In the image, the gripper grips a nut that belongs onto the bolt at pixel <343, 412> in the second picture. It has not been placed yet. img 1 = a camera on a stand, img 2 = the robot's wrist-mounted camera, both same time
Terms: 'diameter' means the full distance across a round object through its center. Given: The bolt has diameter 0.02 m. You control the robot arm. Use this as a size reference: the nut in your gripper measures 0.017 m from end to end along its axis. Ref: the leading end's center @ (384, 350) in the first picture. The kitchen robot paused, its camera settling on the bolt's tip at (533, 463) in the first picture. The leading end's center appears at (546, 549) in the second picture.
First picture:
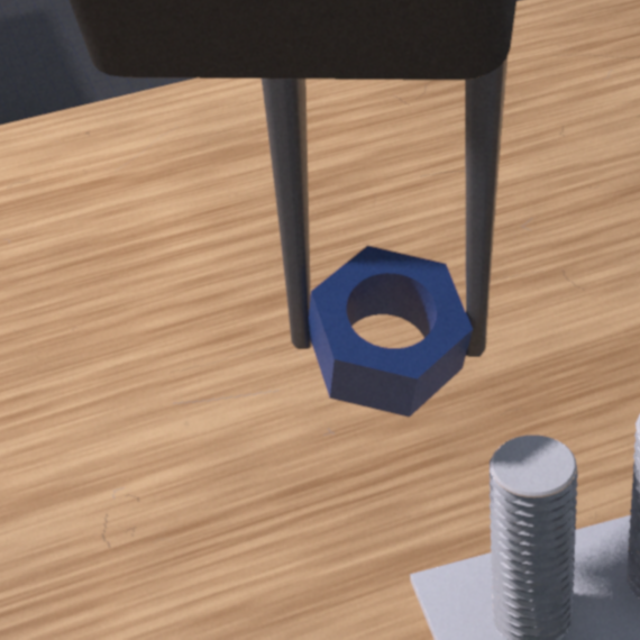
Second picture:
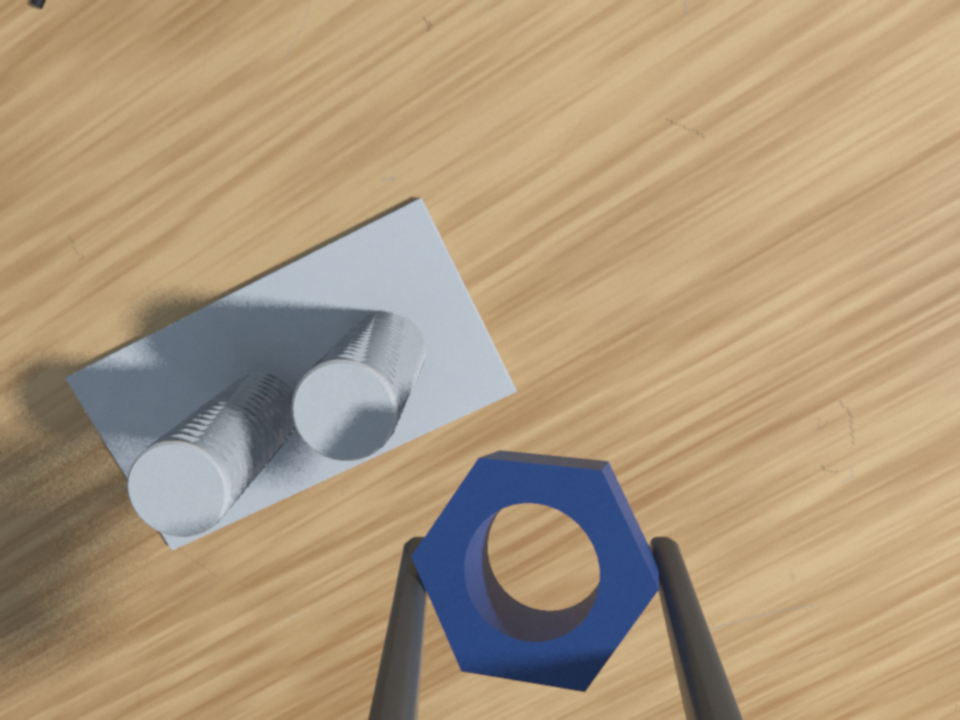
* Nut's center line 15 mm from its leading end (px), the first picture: (390, 315)
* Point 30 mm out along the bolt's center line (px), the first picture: (534, 361)
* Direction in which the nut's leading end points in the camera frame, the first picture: [-0.10, 0.56, 0.82]
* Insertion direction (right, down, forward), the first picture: [0.05, 0.78, 0.62]
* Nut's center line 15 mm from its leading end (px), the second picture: (532, 569)
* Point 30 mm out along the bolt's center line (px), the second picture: (300, 473)
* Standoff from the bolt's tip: 13 mm
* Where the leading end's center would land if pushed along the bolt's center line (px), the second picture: (542, 517)
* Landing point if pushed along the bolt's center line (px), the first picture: (388, 391)
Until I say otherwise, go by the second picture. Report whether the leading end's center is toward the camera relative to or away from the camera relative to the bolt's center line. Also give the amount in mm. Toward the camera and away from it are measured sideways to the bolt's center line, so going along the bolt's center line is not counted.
Away, 12 mm
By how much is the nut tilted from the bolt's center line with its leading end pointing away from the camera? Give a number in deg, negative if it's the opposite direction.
13
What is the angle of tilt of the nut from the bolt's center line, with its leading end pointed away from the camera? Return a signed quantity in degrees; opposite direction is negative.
13
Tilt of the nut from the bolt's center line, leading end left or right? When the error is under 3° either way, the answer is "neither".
Right
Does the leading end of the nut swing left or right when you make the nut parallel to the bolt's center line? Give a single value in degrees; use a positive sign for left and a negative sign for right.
14
